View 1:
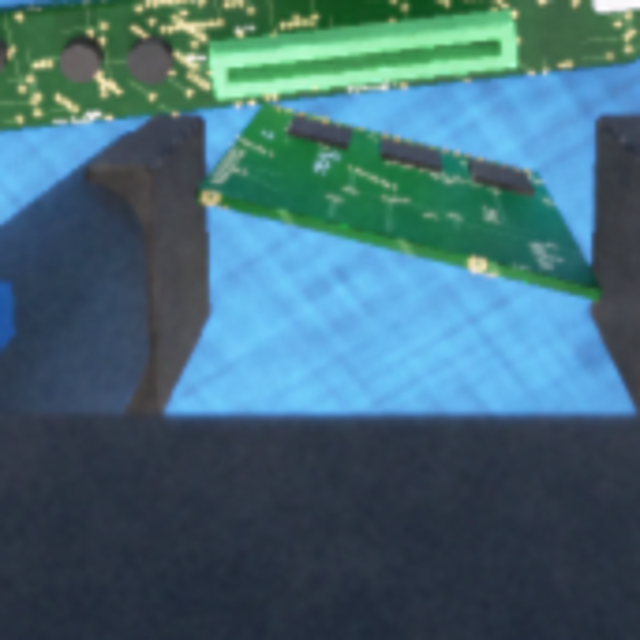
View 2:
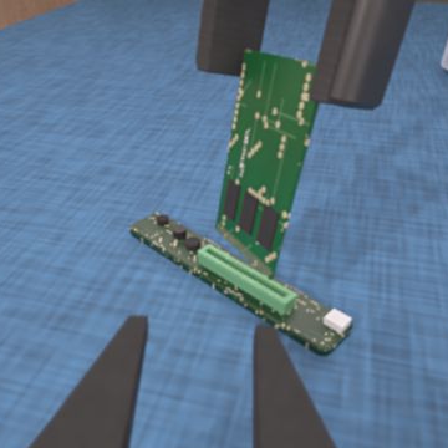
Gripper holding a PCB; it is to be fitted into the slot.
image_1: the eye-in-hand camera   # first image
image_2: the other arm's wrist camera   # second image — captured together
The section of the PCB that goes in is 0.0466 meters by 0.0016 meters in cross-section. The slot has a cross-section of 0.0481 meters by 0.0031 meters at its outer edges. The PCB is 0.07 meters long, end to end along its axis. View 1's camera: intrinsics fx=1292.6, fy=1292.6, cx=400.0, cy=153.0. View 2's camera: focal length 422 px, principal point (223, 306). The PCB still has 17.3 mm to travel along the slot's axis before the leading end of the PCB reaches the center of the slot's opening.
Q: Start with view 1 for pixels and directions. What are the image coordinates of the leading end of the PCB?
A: (400, 141)
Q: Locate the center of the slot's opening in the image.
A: (364, 62)
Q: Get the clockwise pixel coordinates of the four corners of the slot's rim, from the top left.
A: (225, 68), (501, 39), (502, 55), (228, 85)
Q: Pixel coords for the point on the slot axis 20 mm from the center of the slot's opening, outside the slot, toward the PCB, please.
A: (367, 109)
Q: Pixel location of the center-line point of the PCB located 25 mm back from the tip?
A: (400, 170)
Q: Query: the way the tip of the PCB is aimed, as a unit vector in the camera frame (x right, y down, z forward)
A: [0.00, -0.18, 0.98]
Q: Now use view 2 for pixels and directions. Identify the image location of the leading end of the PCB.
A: (241, 252)
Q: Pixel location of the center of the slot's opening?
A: (244, 270)
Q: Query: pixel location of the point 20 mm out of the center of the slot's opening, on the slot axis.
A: (245, 234)
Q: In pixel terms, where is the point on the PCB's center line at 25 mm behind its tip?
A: (253, 192)
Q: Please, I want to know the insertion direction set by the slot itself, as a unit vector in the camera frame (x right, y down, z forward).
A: [0.02, 0.71, 0.70]
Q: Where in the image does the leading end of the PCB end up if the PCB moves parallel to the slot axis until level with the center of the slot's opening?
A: (240, 283)
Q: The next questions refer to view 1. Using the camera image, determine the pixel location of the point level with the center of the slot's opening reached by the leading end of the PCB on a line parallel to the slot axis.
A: (395, 99)
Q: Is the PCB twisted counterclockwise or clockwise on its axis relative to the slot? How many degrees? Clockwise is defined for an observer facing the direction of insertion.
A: 20° clockwise
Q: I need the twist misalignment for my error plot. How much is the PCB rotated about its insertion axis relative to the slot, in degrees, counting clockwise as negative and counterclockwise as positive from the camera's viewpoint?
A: -20°
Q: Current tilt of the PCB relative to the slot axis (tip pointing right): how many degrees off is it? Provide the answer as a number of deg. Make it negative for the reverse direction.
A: +1
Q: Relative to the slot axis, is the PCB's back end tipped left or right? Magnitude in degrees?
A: 1° left
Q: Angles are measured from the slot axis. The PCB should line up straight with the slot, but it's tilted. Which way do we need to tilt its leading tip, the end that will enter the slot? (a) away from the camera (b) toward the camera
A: b
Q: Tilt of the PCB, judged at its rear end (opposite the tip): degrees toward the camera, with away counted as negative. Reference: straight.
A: 16°
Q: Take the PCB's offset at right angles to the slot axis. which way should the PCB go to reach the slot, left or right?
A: left
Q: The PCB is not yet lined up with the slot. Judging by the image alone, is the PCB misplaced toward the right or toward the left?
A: Toward the right
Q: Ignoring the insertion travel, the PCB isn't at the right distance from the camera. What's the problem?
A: It's too far from the camera.
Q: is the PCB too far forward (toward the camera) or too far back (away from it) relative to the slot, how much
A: too far back, 8 mm
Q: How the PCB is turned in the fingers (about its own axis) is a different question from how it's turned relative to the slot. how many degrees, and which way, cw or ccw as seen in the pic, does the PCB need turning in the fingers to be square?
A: 14° ccw
